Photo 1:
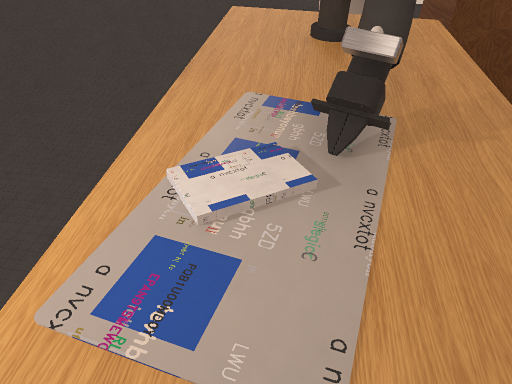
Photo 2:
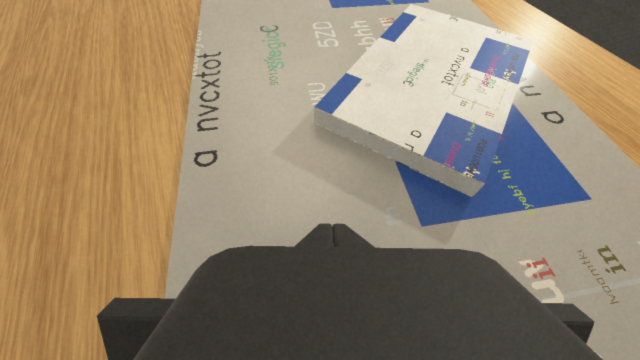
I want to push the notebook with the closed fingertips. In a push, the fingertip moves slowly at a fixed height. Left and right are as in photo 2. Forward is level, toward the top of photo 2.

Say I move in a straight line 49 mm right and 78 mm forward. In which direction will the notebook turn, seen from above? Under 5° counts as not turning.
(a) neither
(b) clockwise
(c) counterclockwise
a

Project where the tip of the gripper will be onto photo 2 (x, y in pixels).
(414, 103)

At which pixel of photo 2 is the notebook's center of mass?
(434, 77)

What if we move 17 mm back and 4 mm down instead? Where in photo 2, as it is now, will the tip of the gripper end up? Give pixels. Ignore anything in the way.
(332, 274)

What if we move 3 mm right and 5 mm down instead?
(338, 234)
